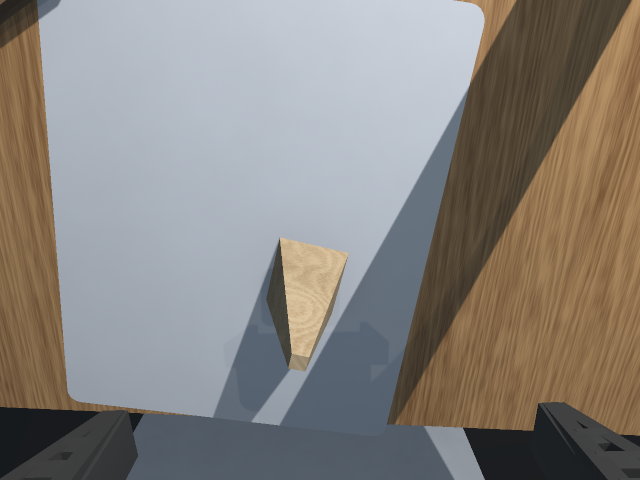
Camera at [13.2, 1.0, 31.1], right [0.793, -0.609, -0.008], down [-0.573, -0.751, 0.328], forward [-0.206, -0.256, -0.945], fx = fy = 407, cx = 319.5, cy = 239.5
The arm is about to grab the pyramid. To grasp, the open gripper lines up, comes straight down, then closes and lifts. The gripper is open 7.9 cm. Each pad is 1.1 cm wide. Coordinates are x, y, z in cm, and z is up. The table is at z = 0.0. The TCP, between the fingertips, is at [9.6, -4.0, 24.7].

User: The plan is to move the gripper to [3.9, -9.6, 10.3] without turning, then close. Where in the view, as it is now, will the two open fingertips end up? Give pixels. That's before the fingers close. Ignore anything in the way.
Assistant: [241, 349] and [374, 346]

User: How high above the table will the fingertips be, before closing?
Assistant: 10.3 cm

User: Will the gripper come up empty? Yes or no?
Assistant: No
